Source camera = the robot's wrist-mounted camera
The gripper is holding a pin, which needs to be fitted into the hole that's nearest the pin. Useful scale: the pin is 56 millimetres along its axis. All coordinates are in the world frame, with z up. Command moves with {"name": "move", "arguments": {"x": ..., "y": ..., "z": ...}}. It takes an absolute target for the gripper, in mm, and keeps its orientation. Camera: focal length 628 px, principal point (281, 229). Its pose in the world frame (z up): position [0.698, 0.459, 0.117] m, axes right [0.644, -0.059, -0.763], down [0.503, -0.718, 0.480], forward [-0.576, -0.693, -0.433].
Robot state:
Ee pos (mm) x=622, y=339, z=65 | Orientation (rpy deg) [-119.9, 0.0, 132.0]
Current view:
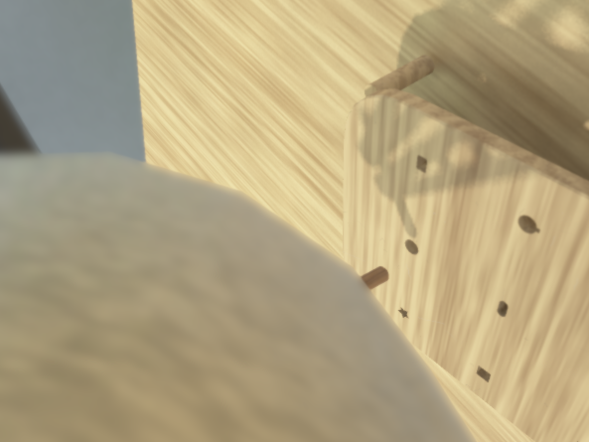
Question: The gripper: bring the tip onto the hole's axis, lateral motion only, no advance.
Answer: {"name": "move", "arguments": {"x": 621, "y": 339, "z": 65}}
